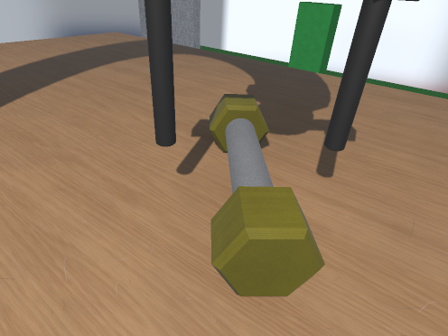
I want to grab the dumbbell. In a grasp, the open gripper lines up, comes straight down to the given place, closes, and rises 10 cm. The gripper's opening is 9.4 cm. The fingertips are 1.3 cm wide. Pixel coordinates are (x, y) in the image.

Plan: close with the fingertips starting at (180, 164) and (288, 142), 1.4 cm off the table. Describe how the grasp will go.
It swings in the fingers, since they grip too far from its center of mass.
